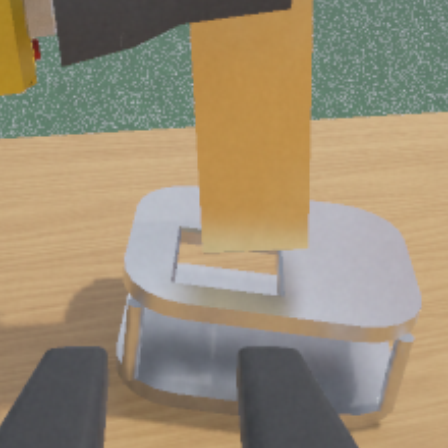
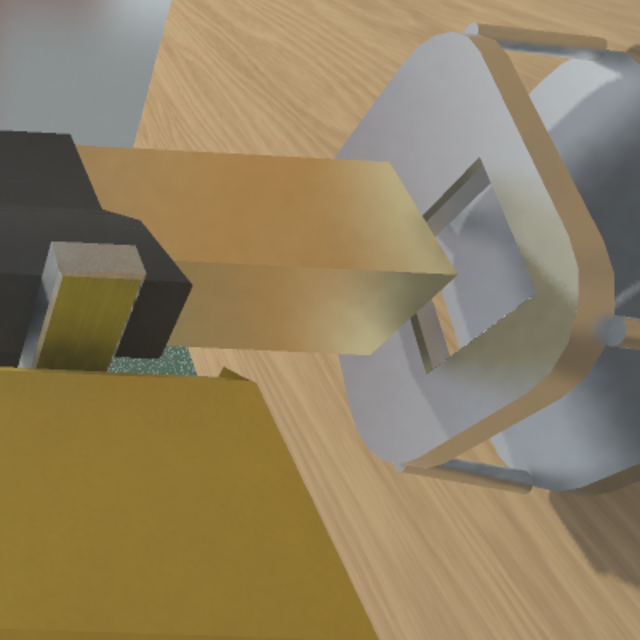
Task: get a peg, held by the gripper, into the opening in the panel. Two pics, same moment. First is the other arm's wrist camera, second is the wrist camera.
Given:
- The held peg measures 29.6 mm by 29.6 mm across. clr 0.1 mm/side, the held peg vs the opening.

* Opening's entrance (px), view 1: (229, 259)
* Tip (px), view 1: (252, 225)
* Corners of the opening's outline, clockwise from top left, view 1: (182, 228), (278, 240), (281, 294), (174, 280)
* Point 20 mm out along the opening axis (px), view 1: (238, 199)
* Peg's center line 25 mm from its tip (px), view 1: (250, 149)
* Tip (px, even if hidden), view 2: (383, 259)
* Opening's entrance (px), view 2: (452, 267)
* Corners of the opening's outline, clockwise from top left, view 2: (478, 163), (531, 290), (427, 368), (393, 250)
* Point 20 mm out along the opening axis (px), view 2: (347, 252)
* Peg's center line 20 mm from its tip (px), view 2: (291, 255)
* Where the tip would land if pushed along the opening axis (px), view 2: (422, 265)
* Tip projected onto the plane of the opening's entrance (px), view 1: (248, 248)
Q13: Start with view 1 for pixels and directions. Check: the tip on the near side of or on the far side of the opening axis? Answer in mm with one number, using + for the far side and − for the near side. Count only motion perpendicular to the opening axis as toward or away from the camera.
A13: 8.0
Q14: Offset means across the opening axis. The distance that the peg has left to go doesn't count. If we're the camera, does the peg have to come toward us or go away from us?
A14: toward us
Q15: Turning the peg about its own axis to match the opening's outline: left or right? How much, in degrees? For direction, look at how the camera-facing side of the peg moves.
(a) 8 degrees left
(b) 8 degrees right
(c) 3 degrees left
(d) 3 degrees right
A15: c
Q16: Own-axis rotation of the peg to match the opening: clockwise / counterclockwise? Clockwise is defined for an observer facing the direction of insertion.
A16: Clockwise
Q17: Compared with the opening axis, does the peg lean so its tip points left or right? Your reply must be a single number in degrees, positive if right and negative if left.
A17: 9
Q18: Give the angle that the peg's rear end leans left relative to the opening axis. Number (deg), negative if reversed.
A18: 9
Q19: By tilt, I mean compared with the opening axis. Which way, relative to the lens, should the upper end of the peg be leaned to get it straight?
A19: Away from the lens
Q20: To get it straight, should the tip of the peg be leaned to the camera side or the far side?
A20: Lean it 3° to the camera side.
